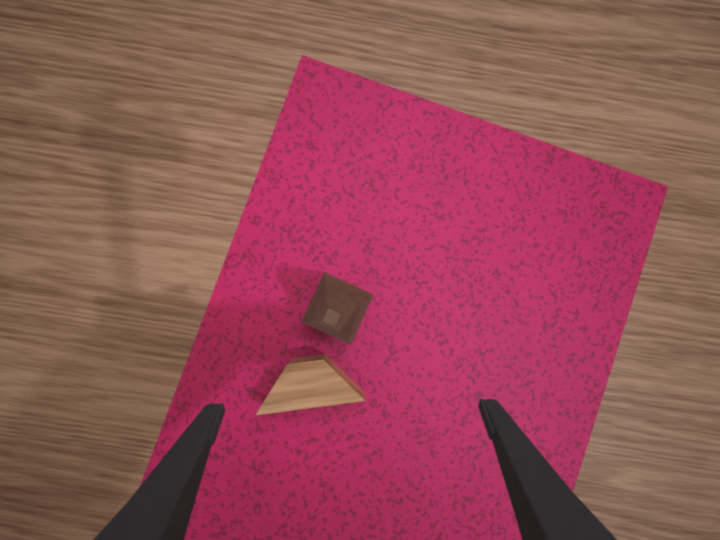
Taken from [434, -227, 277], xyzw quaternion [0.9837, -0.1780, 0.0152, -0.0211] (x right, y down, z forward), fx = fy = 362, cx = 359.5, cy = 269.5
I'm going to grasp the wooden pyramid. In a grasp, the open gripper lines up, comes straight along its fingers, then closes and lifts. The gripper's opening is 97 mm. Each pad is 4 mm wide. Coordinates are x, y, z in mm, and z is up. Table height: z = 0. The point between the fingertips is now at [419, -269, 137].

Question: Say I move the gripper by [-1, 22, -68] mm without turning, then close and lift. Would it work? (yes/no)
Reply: no
